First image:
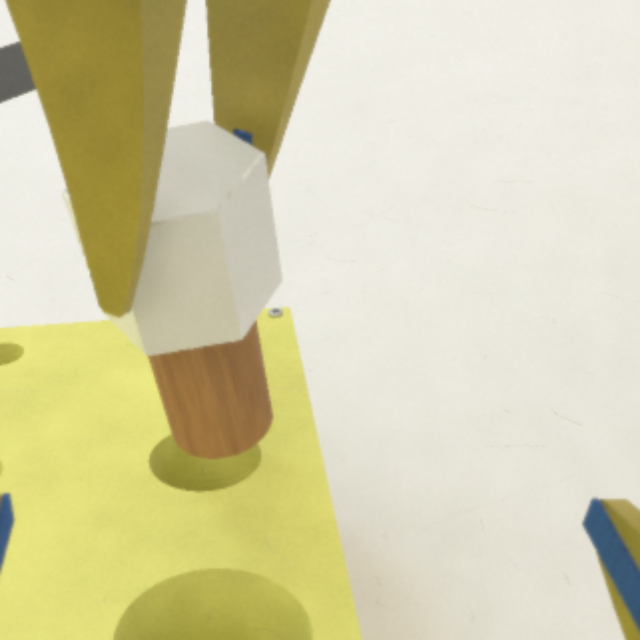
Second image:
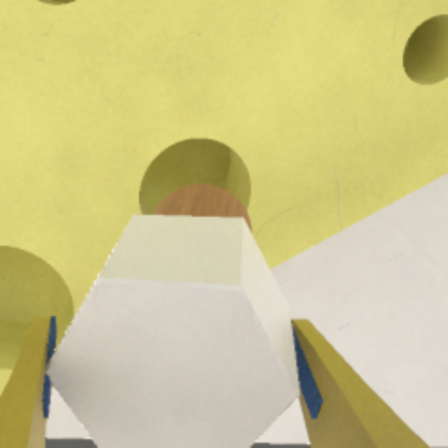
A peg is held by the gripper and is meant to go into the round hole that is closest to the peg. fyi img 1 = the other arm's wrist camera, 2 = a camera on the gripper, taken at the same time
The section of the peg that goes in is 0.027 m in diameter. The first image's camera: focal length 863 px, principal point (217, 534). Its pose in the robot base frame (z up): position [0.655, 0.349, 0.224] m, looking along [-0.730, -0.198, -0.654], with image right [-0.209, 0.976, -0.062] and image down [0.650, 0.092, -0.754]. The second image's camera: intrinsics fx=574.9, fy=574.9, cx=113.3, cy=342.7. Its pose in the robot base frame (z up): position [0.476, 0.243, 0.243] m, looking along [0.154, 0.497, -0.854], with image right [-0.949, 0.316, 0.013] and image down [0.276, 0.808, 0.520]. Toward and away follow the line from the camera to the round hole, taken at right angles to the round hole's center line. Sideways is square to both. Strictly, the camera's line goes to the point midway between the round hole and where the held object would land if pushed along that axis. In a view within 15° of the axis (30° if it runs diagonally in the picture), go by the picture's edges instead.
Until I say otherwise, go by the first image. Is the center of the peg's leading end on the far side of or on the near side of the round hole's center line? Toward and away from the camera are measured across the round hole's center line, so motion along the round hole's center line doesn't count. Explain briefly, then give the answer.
The first image: tip at (221, 420), round hole at (205, 456)
The second image: tip at (199, 235), round hole at (195, 195)
Let g be the gap along the axis, d the offset away from the first image's camera, and s the offset to the right in the first image
s ≈ 5.2 mm
In the first image it looks 8.9 mm out along the axis: 0.81 g + 0.58 d - 0.01 s = 8.9
In the second image it looks -3.1 mm across the axis (right is positive): 0.99 d + 0.11 s = -3.1
Solving: g = 13.7 mm, d = -3.7 mm
So: near side
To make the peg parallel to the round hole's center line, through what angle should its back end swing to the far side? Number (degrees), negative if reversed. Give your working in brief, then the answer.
If it were straight, the peg would be seen about 57° from end-on
It's seen about 47° from end-on
Its back end leans 57 - 47 = 10° to the near side, so its tip points to the far side
So: 10
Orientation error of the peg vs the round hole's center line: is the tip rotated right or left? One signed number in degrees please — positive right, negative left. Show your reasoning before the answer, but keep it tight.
Tip at (221, 420)
50 mm back along its center line: (181, 256)
If it were straight, that would be at (208, 233)
The difference has a component of 28.2 px left
At about 4.54 px/mm, that's 28.2 / 4.54 = 6.2 mm
Its back end leans asin(6.2 / 50) = 7° that way, so its tip points right
So: 7
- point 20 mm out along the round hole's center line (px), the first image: (199, 394)
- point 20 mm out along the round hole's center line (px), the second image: (205, 220)
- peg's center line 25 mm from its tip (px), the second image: (190, 273)
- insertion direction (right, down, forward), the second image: [-0.01, -0.52, 0.85]
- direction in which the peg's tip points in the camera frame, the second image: [0.20, -0.50, 0.84]
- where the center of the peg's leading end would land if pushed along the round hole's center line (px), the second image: (192, 217)
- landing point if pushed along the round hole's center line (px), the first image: (224, 463)
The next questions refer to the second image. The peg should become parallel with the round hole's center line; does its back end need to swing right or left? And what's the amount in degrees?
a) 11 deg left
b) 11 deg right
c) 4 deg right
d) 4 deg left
b
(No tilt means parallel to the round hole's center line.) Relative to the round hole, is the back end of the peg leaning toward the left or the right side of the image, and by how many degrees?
Toward the left side, 11 degrees
